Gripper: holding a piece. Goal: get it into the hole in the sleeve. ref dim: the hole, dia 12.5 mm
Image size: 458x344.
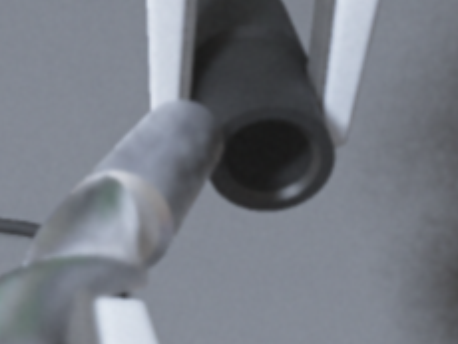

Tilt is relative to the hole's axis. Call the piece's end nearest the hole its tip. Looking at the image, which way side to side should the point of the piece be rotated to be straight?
Left
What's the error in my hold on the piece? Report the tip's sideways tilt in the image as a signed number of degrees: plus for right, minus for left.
10°
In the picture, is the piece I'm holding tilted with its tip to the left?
No
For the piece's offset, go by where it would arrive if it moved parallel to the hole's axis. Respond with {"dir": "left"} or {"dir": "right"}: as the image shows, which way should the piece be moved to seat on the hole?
{"dir": "right"}
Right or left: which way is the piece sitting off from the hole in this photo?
left
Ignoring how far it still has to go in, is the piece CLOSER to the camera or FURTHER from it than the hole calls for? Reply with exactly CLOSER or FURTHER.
CLOSER
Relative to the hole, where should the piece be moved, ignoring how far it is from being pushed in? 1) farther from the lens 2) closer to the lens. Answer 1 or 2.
1
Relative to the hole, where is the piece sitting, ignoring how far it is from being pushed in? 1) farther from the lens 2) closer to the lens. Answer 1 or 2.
2
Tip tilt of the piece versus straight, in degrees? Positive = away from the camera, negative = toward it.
+18°
